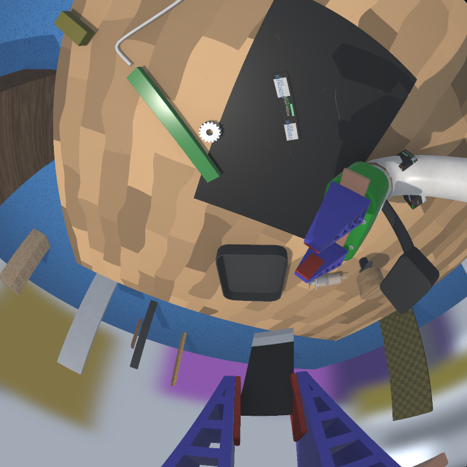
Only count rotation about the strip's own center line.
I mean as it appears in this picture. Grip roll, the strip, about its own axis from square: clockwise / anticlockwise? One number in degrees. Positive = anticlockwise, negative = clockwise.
17.0
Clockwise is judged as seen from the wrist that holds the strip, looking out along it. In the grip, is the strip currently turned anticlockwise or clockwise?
anticlockwise
